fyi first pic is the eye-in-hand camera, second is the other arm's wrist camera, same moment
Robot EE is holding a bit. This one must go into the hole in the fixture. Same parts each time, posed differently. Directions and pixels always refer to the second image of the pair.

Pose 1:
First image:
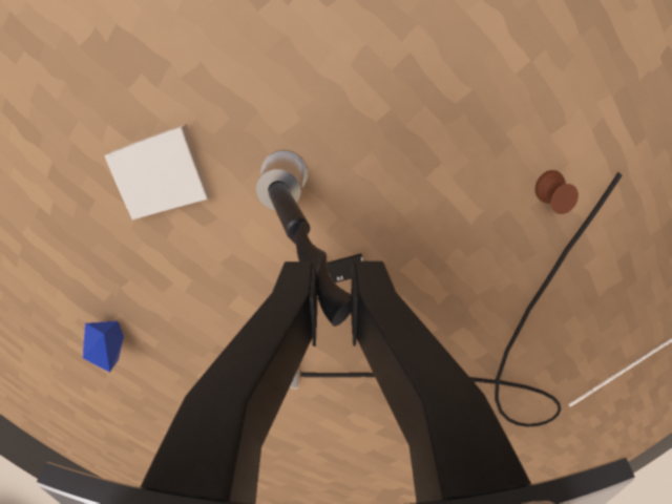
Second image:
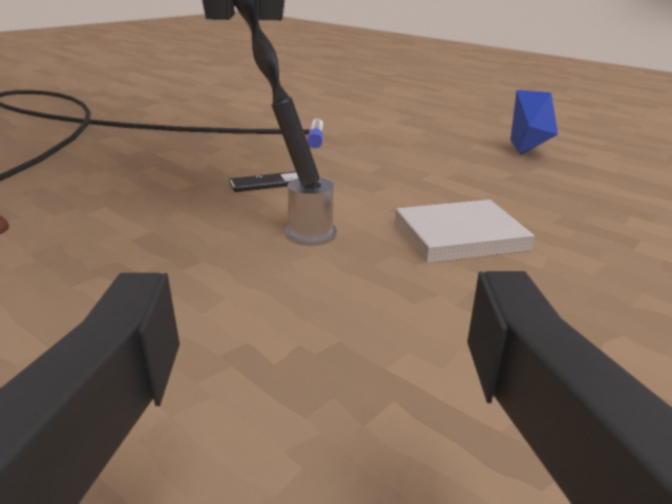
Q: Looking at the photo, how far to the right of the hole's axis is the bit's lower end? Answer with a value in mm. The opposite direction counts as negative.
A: 0.0

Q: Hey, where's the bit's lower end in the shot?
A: (310, 182)

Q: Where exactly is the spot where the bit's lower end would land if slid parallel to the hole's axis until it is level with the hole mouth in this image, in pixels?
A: (310, 185)

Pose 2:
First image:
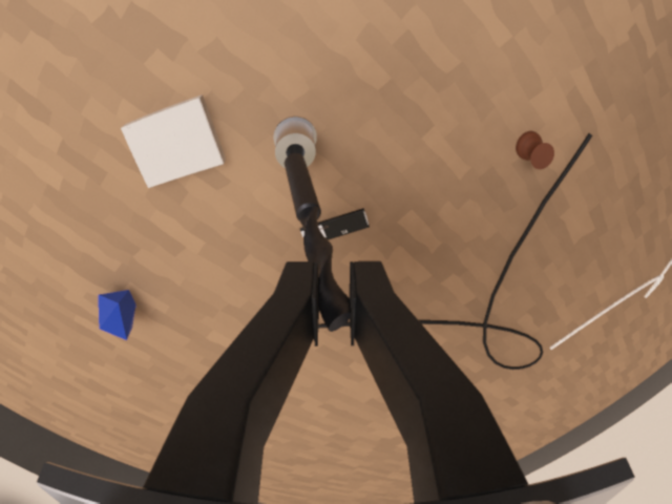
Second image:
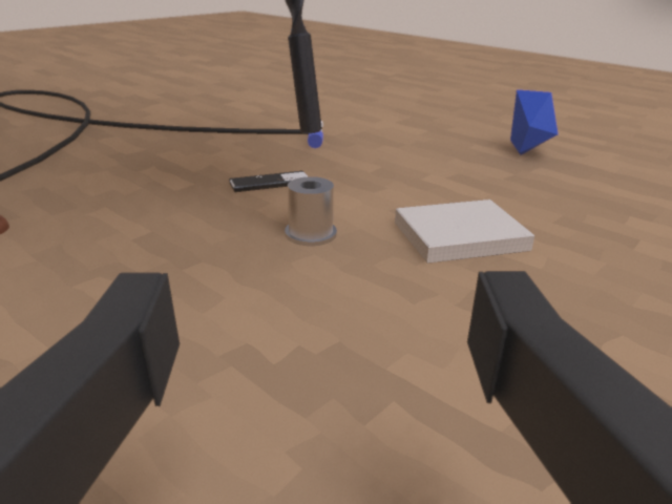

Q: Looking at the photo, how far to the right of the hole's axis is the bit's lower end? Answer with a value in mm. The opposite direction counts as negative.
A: 0.3

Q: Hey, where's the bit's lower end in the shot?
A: (311, 132)

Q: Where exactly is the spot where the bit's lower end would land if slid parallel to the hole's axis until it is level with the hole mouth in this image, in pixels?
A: (311, 190)

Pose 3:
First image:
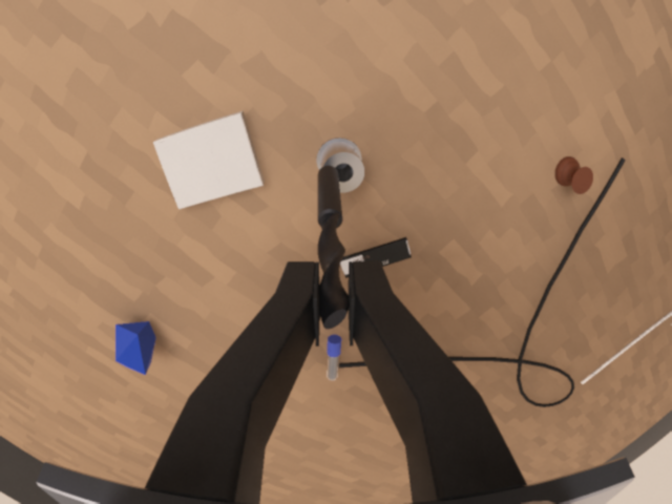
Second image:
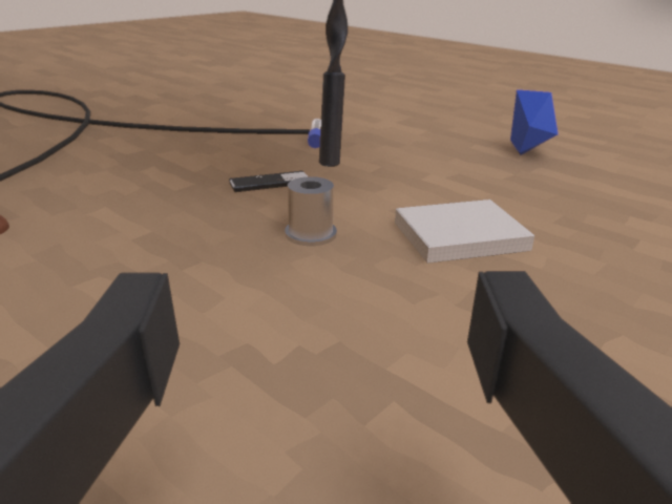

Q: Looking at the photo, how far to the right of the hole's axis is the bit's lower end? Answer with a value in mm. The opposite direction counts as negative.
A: 8.9

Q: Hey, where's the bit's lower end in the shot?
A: (329, 165)

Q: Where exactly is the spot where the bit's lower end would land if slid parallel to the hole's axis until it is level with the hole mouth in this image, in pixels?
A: (328, 187)

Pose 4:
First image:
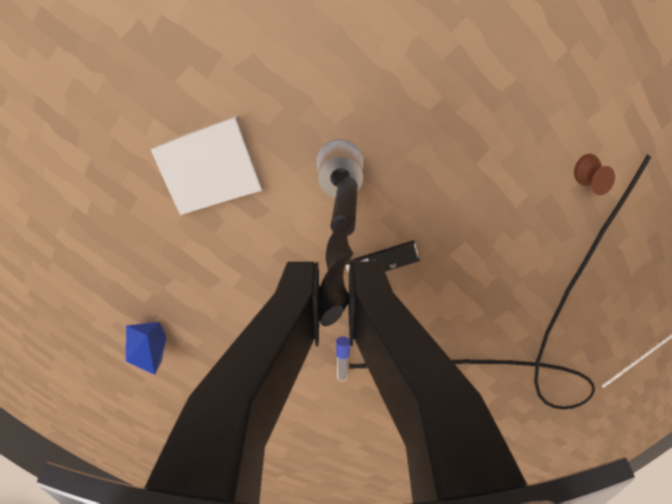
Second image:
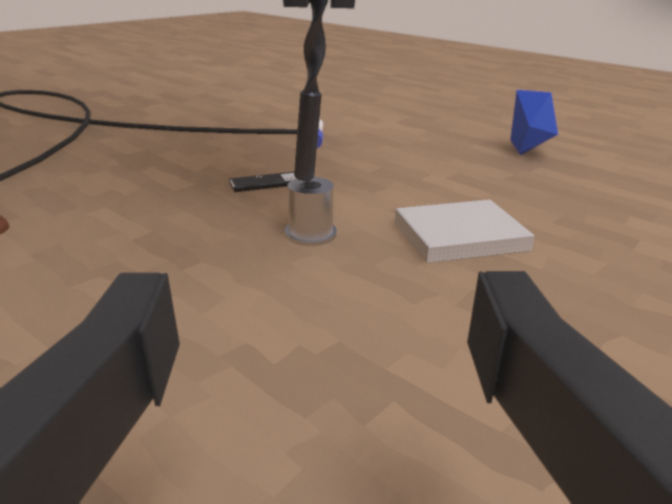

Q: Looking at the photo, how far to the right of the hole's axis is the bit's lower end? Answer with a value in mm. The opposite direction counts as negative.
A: -3.4

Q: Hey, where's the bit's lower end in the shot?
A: (303, 178)

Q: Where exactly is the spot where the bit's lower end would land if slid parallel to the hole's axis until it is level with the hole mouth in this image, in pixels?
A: (304, 182)

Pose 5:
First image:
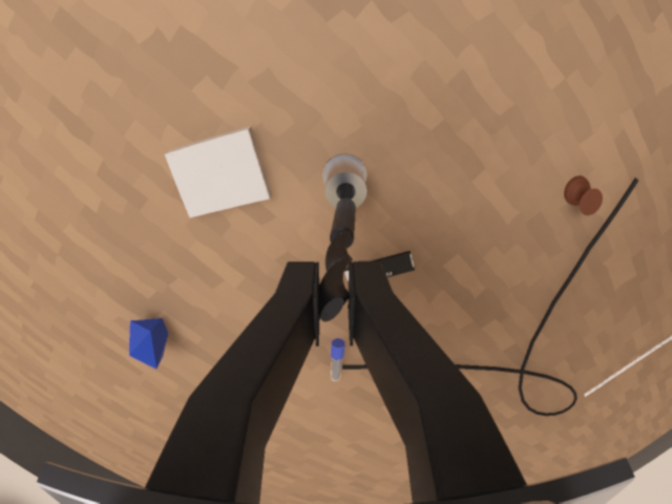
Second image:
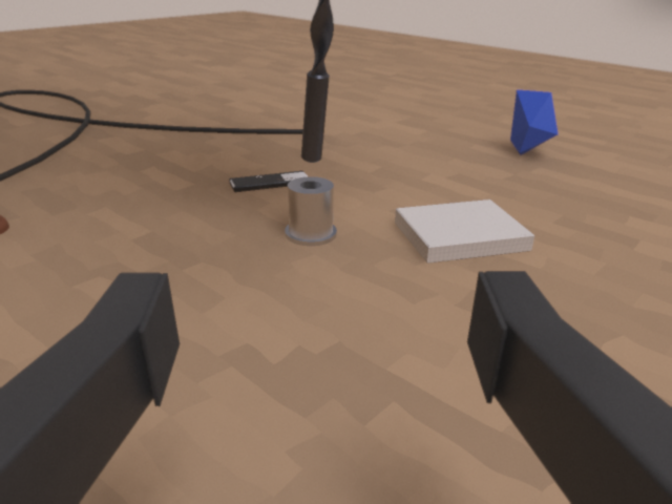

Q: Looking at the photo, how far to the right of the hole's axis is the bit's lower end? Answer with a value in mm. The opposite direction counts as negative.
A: 0.2

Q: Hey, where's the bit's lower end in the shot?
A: (311, 158)

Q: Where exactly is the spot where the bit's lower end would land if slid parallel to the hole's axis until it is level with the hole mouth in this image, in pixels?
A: (311, 182)
